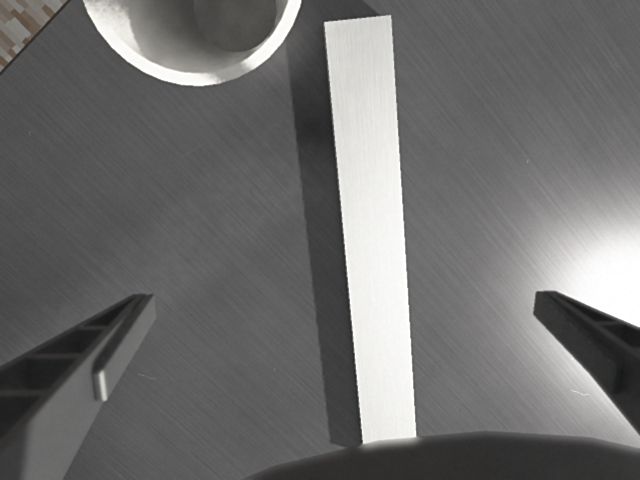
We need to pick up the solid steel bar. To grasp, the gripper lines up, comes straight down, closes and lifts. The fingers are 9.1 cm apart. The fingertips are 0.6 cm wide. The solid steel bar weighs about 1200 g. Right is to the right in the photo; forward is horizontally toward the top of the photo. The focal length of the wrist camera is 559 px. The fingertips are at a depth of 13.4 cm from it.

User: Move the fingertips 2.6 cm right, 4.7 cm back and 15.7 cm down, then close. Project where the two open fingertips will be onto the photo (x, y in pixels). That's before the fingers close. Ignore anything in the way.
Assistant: [287, 268] and [457, 267]

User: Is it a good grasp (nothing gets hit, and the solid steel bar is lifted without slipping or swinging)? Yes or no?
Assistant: Yes
